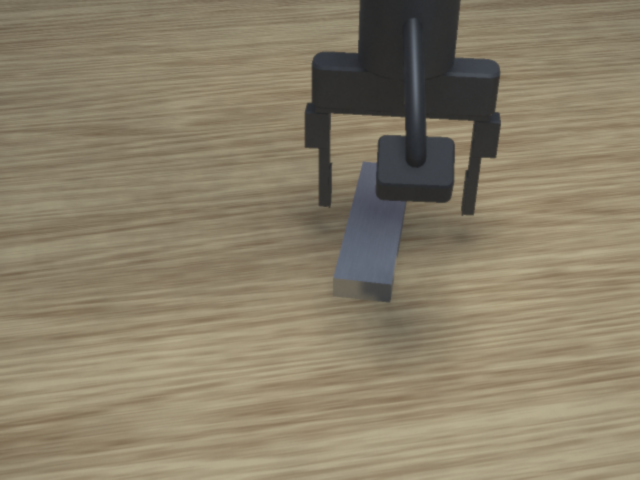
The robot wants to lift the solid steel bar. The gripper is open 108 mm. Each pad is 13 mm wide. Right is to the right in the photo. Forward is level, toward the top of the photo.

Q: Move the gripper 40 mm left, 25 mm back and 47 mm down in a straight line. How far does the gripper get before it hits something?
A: About 41 mm
